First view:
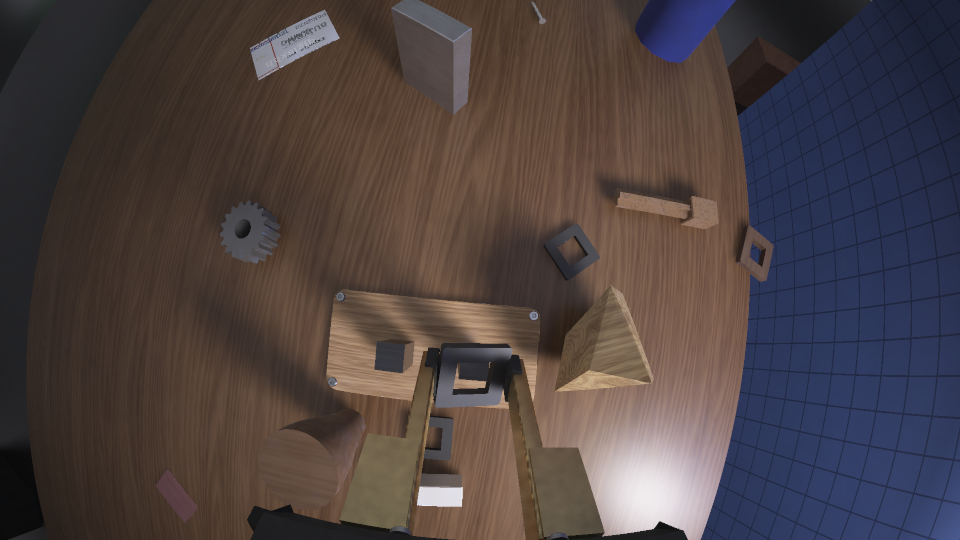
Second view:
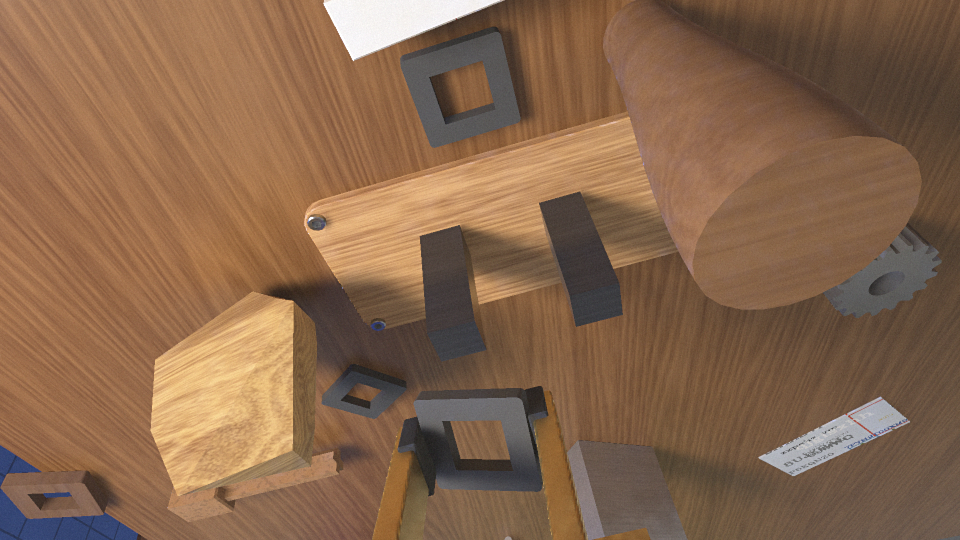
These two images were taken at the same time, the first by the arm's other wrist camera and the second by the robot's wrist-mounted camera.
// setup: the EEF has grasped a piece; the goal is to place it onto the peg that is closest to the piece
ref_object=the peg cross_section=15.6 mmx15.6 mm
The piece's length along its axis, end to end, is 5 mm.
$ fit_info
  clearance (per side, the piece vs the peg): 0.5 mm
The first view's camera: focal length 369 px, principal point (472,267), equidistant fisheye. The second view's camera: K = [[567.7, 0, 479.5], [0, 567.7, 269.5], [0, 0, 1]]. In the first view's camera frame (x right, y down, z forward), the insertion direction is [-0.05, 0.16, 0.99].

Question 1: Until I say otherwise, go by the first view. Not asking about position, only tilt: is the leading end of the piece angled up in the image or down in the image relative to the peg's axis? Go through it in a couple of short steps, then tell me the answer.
Leading end at (470,373)
10 mm back along its center line: (477,385)
If it were straight, that would be at (471,376)
The difference has a component of 10.2 px down in the image
At about 2.34 px/mm, that's 10.2 / 2.34 = 4.4 mm
Its back end leans asin(4.4 / 10) = 26° that way, so its leading end points up in the image
So: up

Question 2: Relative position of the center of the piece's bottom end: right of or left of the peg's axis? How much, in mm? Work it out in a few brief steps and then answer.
Leading end at (470,373), peg at (474,366)
Gap along the axis ≈ 34.5 mm
Pushed straight on, it lands at (467,365)
Its miss has a component of 6.7 px left
Scale that way ≈ 1.87 px/mm
Offset = 6.7 / 1.87 = 3.6 mm
So: left, 3.6 mm

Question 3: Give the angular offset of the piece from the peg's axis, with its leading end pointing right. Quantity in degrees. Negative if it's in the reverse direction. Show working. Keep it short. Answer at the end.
Leading end at (470,373)
10 mm back along its center line: (477,385)
If it were straight, that would be at (471,376)
The difference has a component of 5.8 px right
At about 2.4 px/mm, that's 5.8 / 2.4 = 2.4 mm
Its back end leans asin(2.4 / 10) = 14° that way, so its leading end points left
So: -14

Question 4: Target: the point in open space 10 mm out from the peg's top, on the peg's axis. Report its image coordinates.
(475,368)

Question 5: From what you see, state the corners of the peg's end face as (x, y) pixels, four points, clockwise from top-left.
(461,350), (490,352), (487,381), (458,379)

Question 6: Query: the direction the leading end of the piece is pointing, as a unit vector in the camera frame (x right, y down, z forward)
[-0.28, -0.29, 0.91]

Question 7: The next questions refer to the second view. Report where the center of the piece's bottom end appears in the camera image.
(482,435)

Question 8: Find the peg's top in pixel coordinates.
(457,342)

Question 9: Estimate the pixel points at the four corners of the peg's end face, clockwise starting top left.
(427,333), (474,320), (486,350), (441,361)

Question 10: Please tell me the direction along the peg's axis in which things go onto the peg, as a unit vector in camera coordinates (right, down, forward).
[-0.12, -0.69, 0.72]

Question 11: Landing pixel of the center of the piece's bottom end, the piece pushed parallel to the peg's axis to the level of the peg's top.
(468,339)

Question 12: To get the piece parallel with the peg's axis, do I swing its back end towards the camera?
no

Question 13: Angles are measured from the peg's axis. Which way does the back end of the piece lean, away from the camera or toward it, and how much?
Toward the camera, 22 degrees.
